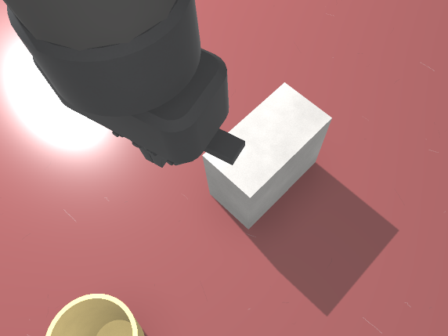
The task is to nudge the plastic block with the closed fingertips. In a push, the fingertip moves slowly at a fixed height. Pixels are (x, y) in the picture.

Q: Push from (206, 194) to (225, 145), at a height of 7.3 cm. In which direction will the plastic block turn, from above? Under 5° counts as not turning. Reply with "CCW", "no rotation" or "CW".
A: CW
